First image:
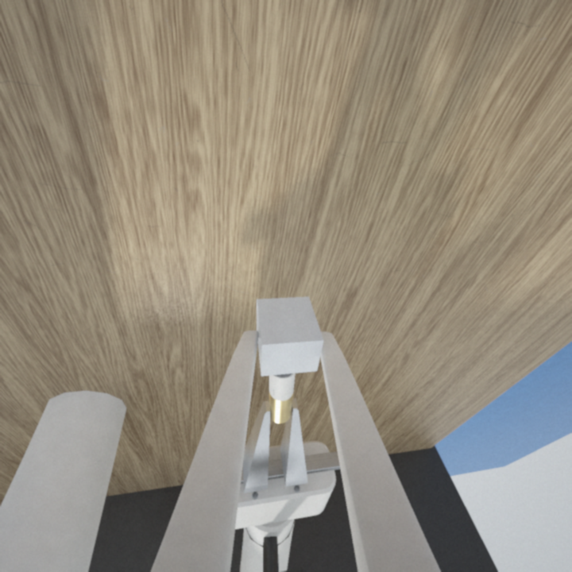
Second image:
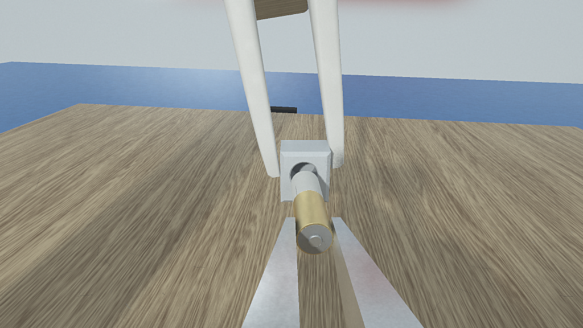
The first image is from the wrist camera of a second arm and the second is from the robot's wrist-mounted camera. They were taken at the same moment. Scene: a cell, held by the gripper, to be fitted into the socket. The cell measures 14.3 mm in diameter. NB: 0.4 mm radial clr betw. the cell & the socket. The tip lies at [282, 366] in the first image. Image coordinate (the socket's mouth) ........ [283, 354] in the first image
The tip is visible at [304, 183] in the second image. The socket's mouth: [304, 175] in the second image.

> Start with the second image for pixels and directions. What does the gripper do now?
It's lined up and straight, so guide it straight in.
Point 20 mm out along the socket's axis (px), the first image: [281, 377]
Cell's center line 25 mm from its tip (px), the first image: [281, 391]
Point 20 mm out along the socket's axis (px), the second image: [305, 191]
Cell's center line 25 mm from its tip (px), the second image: [309, 206]
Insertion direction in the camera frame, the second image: [0.00, -0.35, 0.94]
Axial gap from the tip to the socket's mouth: 10.0 mm
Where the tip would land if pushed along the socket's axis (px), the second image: [303, 175]
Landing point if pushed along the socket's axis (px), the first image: [283, 354]
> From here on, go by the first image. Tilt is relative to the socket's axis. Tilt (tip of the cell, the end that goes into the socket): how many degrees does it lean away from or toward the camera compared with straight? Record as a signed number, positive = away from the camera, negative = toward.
-2°
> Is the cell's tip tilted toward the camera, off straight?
Yes.
